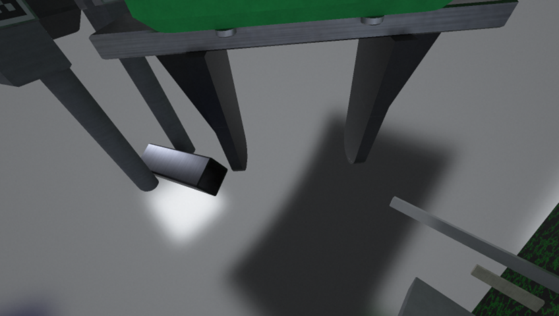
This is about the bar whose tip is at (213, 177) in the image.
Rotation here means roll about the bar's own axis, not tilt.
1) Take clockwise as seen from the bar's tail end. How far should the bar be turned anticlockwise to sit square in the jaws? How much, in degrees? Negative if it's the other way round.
23
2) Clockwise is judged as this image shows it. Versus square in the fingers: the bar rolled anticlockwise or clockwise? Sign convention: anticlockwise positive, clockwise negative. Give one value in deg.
23
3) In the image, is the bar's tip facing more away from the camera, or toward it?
toward
